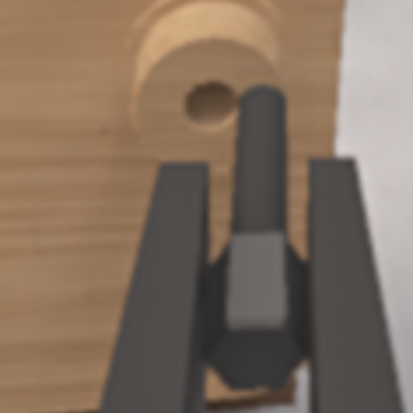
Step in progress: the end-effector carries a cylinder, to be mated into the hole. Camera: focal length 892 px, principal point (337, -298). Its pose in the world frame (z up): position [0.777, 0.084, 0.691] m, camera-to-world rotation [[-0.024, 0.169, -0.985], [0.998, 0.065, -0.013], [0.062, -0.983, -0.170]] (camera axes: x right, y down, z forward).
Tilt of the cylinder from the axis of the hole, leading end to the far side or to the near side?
Near side
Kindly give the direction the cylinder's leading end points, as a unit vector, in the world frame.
[-0.99, -0.09, 0.14]
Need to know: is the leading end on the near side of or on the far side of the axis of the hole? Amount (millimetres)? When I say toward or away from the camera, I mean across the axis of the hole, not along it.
Near side, 0.7 mm
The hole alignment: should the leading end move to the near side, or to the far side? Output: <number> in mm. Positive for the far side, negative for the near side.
0.7
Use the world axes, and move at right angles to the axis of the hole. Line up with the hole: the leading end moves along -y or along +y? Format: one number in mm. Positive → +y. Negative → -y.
-6.6
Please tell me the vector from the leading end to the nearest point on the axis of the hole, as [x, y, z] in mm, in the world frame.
[1.2, -6.6, -1.4]
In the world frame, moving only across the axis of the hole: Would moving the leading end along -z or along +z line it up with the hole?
-z
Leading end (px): (262, 104)
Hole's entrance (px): (210, 105)
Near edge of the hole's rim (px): (208, 82)
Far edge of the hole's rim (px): (212, 128)
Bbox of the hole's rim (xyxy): [184, 82, 236, 129]
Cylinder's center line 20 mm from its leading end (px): (258, 238)
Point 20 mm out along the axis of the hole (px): (213, 216)
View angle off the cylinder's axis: 42.2 degrees
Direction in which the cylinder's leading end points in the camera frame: [-0.06, -0.31, 0.95]
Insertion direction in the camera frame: [-0.15, -0.18, 0.97]
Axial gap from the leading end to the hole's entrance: 2.3 mm
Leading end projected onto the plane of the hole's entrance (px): (261, 94)
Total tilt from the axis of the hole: 9.2 degrees
